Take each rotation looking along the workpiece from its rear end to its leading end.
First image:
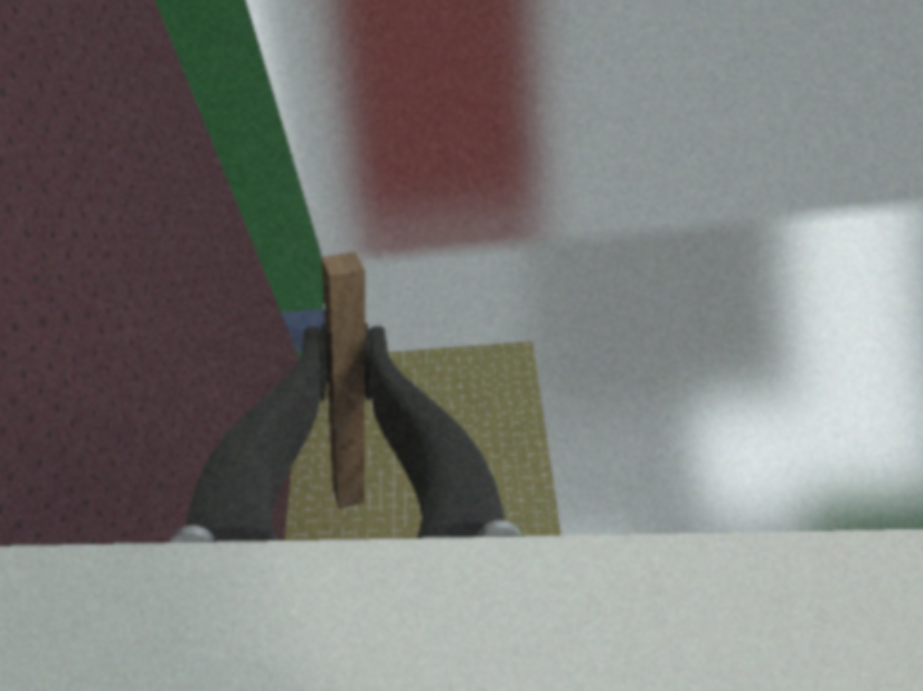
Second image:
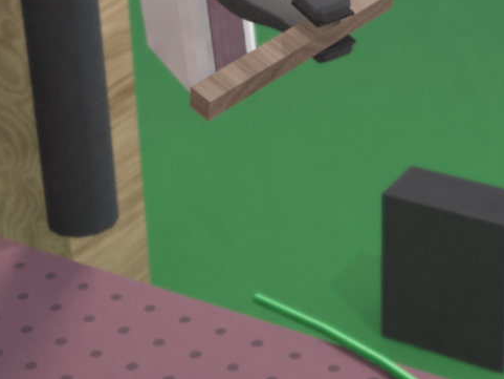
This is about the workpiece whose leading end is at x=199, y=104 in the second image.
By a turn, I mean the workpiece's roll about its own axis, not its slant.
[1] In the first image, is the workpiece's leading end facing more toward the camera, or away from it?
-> away

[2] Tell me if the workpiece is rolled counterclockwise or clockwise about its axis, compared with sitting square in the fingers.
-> counterclockwise

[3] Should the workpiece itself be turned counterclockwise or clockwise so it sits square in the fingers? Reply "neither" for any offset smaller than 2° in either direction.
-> clockwise
